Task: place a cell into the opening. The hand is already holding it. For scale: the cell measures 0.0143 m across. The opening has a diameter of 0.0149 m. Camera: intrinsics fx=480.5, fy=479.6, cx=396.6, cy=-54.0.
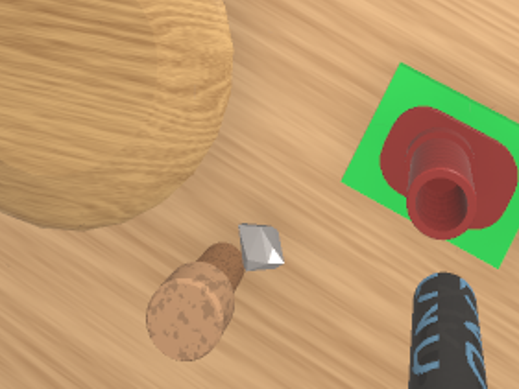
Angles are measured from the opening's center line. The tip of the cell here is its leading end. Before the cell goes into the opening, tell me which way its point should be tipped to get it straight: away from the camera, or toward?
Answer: Away

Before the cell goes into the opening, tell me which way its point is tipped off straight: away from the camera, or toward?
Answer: Toward

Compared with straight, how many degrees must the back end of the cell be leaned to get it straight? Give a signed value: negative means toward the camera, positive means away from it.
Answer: -2.3°

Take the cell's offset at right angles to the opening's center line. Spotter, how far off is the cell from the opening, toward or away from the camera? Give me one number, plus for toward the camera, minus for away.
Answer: -8 mm
